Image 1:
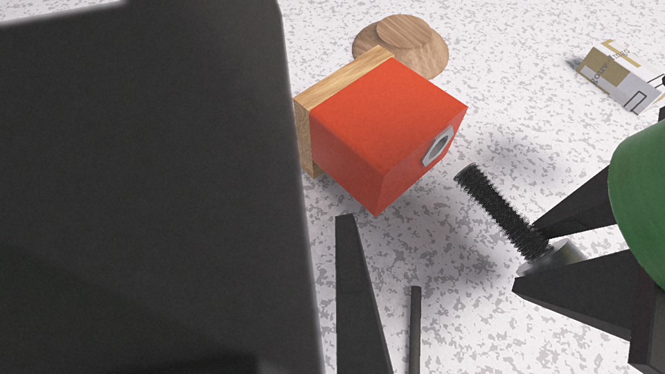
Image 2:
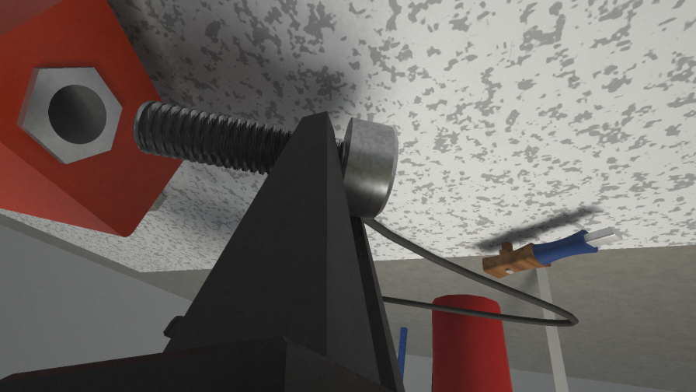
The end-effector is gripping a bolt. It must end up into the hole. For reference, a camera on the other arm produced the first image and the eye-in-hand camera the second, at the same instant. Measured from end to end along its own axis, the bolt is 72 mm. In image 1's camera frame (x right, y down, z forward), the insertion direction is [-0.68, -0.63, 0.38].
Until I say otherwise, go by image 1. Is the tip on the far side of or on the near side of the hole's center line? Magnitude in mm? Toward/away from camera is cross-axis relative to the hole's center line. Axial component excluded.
0.8 mm to the far side
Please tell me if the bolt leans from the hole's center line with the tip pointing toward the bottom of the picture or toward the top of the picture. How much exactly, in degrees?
11° up
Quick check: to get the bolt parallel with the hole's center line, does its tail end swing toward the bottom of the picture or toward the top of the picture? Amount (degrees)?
11° up
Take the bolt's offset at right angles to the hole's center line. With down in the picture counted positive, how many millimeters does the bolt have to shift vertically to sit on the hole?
-2.0 mm
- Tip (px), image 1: (463,170)
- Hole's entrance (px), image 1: (438,147)
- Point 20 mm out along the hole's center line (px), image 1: (466,168)
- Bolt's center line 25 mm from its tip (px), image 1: (495,205)
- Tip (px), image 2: (148,126)
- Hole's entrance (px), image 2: (80,115)
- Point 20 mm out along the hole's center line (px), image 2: (144,128)
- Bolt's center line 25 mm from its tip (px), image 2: (235,144)
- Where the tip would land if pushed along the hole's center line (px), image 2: (87,113)
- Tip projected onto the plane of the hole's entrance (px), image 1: (436,150)
